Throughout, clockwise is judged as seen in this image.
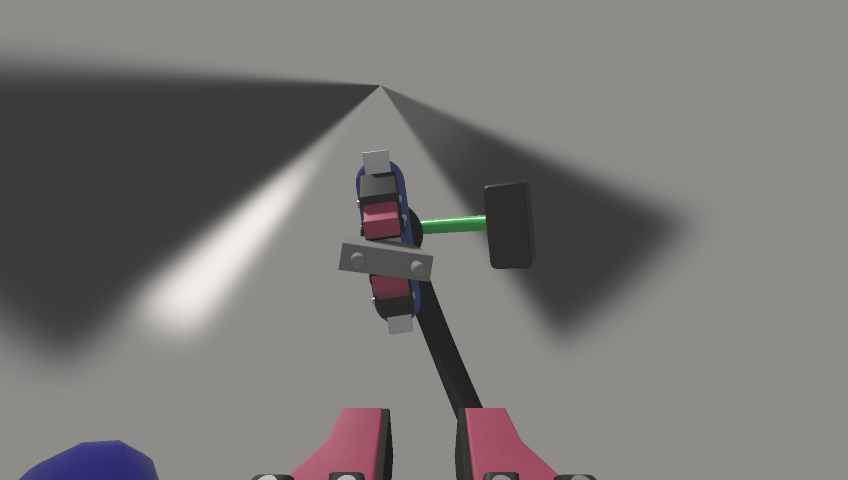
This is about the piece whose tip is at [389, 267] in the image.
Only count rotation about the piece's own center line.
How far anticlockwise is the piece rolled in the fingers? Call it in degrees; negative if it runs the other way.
-17

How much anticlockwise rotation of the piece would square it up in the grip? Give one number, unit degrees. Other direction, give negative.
17
